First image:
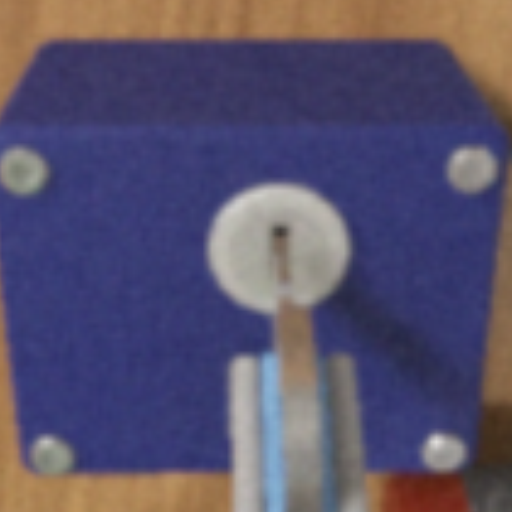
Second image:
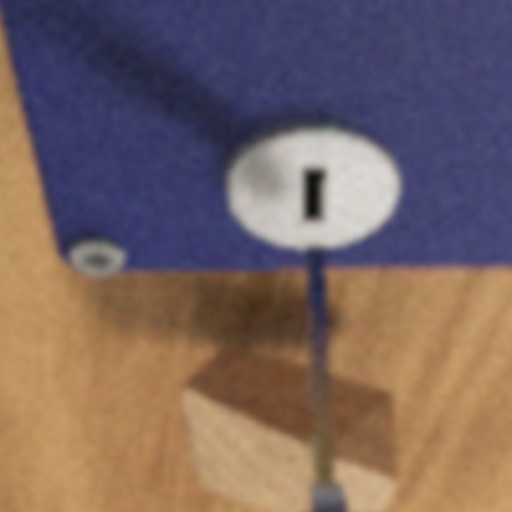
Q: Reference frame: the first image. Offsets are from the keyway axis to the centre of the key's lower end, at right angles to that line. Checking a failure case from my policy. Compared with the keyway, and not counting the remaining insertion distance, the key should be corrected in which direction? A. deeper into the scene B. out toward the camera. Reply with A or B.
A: A

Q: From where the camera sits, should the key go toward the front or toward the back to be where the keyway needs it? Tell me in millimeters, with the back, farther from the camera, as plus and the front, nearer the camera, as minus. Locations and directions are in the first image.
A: +3 mm

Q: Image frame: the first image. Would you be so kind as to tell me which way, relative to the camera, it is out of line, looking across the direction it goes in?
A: Toward the camera
